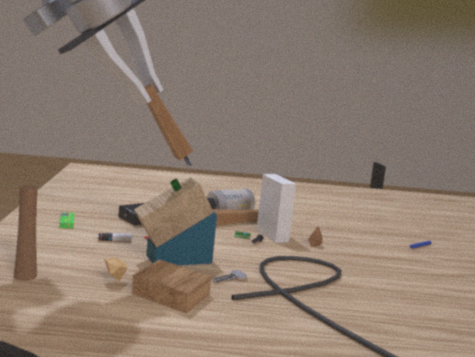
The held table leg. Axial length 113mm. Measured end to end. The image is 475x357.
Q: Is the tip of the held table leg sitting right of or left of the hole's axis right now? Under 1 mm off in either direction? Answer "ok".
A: right
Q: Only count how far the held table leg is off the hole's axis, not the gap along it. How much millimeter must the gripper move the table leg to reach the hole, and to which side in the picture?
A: 26.2 mm to the left
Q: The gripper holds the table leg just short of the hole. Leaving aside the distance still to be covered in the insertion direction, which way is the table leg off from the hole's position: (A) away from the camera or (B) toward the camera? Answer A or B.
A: A
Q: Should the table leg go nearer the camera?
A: Yes
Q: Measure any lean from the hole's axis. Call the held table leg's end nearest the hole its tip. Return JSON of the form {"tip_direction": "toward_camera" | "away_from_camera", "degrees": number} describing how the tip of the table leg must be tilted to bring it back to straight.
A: {"tip_direction": "toward_camera", "degrees": 3}
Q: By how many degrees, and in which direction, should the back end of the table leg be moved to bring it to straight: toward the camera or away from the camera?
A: 3°, away from the camera
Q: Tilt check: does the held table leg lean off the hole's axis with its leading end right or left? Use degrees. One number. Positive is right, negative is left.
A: 4
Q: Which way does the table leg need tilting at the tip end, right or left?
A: Left
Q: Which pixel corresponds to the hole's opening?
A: [173, 180]
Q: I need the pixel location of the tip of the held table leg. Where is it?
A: [190, 165]
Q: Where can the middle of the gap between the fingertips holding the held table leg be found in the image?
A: [150, 97]
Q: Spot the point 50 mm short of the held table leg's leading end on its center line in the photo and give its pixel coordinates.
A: [171, 132]
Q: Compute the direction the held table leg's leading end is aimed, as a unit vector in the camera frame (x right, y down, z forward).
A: [0.47, 0.81, 0.35]
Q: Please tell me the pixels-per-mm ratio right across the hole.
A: 0.8
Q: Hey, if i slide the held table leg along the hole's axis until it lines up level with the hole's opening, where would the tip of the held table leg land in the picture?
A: [190, 166]
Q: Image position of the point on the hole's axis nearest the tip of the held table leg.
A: [173, 179]
